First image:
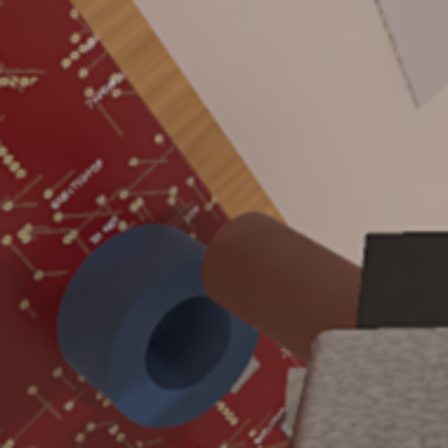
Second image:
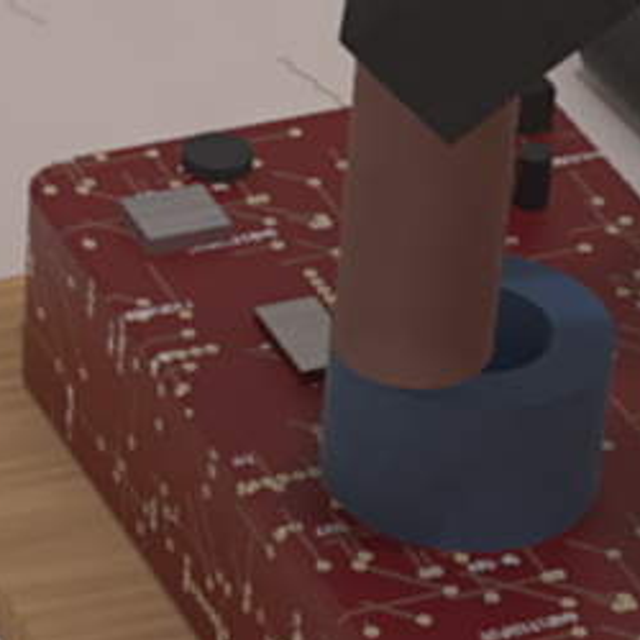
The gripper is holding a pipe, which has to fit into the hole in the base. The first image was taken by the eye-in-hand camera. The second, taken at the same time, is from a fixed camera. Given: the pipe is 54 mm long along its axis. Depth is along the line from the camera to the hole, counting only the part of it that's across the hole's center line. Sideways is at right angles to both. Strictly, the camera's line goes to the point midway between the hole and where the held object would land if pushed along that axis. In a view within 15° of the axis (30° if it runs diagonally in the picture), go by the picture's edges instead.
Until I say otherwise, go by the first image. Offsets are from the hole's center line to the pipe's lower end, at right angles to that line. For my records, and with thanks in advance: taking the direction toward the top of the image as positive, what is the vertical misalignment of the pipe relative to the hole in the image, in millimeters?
+13.7 mm

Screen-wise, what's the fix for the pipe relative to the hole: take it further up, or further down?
Take it further down on the screen.
